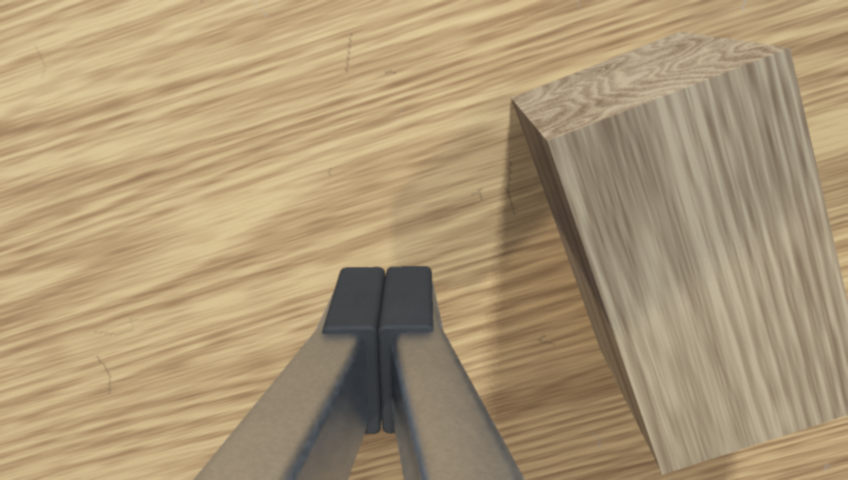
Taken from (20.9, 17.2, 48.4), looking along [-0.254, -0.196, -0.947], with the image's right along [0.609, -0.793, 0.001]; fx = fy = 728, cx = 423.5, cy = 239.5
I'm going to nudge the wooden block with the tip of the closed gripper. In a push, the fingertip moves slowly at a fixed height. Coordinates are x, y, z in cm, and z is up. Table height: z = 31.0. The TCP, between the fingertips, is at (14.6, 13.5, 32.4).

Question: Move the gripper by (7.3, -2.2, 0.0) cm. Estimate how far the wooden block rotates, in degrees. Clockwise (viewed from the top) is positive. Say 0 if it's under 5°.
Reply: 43
